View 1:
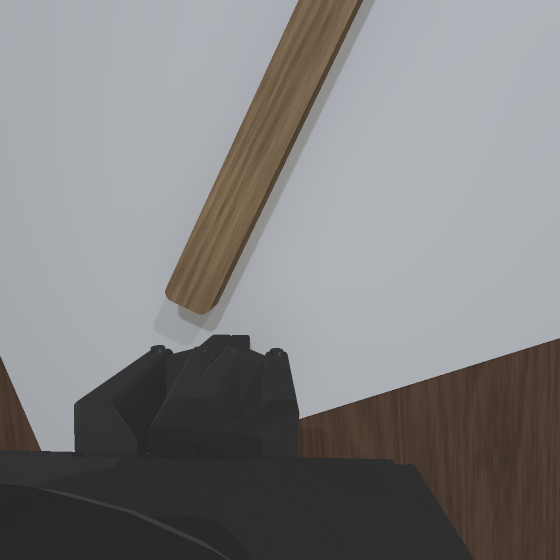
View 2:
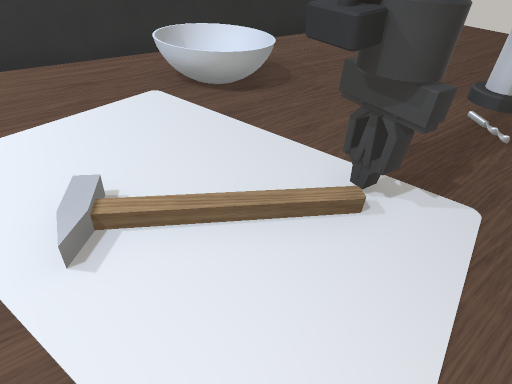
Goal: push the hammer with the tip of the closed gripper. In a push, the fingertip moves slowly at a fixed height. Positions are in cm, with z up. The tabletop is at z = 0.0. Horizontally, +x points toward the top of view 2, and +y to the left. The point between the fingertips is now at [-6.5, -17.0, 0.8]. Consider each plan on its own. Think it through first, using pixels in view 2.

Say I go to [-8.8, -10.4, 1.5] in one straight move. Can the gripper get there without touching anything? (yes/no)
Path of the gripper's tip: [363, 182] to [299, 186]
Height above the table: 0.8 cm to 1.5 cm
After 1.2 cm, a finger hits the hammer at [356, 186].
Answer: no

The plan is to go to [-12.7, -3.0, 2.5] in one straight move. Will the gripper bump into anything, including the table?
Path of the gripper's tip: [363, 182] to [212, 199]
Height above the table: 0.8 cm to 2.5 cm
After 1.0 cm, a finger hits the hammer at [357, 186].
Answer: Yes.
